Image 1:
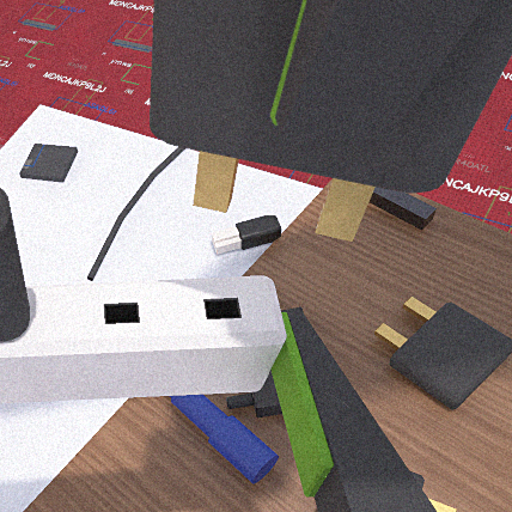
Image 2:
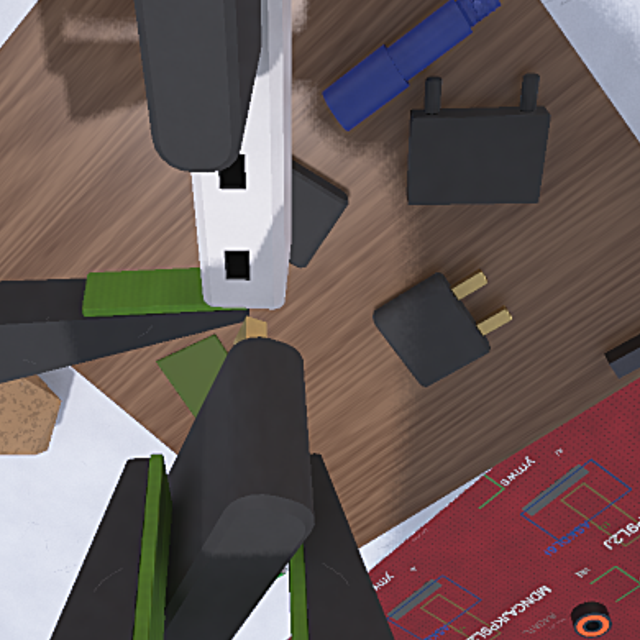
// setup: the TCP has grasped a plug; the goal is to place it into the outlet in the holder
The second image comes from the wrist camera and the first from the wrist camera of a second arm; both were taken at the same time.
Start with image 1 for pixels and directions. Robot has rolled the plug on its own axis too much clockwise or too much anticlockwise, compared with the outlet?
clockwise

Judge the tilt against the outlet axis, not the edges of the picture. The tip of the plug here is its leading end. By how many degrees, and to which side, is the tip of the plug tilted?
3° to the right

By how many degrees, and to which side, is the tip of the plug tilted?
3° to the right

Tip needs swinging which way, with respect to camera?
Away from the camera.

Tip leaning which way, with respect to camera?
Toward the camera.

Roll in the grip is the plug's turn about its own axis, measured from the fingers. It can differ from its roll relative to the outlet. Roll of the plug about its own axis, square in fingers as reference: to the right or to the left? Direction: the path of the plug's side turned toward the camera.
left

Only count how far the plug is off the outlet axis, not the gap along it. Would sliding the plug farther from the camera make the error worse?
Yes

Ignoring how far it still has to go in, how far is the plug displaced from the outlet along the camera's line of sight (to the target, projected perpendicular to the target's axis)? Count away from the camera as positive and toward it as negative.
+6 mm

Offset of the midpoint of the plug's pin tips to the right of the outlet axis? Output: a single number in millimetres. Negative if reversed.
14

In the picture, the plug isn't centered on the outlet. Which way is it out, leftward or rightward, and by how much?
Rightward, 14 mm
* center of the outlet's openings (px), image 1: (172, 310)
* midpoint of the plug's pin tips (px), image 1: (271, 217)
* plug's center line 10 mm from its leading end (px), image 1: (283, 173)
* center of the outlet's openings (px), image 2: (234, 220)
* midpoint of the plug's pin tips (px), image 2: (229, 371)
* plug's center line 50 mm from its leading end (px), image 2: (224, 588)
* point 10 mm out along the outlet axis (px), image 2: (229, 249)
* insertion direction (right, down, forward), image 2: [0.08, -0.73, 0.68]
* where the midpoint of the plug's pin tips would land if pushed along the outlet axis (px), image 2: (243, 283)
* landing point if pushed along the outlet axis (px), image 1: (242, 303)
